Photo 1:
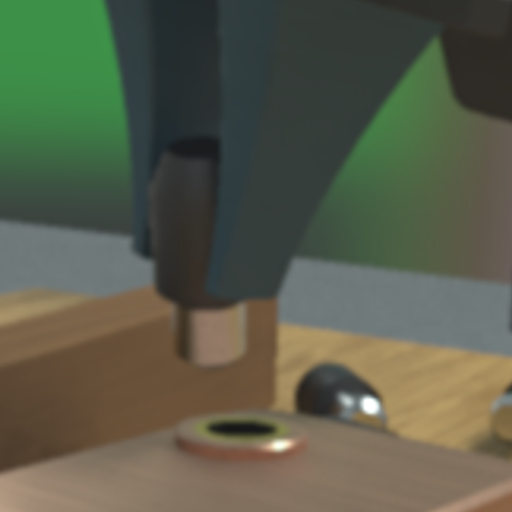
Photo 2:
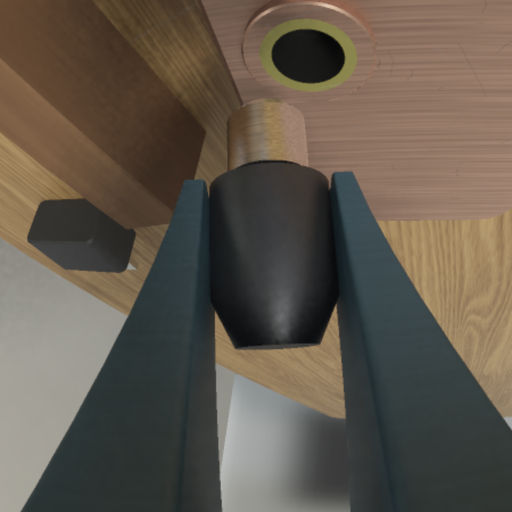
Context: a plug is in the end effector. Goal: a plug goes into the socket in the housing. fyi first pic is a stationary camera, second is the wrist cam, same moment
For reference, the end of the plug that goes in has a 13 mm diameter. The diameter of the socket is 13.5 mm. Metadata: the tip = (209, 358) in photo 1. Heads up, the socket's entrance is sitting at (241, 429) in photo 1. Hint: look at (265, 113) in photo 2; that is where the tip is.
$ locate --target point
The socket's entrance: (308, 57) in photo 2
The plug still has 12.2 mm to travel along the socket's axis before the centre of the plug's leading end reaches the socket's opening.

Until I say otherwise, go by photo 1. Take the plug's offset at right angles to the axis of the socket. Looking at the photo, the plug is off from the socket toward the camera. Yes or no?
No
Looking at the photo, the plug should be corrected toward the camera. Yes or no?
Yes
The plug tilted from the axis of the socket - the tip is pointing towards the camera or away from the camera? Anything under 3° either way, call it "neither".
Away
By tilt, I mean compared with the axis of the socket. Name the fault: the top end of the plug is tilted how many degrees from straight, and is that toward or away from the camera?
14 degrees toward the camera
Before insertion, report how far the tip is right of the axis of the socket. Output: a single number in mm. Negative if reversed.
-6
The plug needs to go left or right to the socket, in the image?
Right
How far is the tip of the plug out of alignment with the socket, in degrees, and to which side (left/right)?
2 degrees, right
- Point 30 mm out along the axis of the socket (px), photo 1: (244, 263)
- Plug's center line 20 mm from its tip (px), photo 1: (206, 253)
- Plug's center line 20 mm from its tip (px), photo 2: (271, 225)
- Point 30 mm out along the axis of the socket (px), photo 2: (292, 197)
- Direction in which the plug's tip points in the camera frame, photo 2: [-0.05, -0.94, 0.34]
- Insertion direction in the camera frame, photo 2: [0.12, -0.86, 0.49]
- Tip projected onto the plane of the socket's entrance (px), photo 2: (273, 65)
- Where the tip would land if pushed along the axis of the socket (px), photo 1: (209, 423)
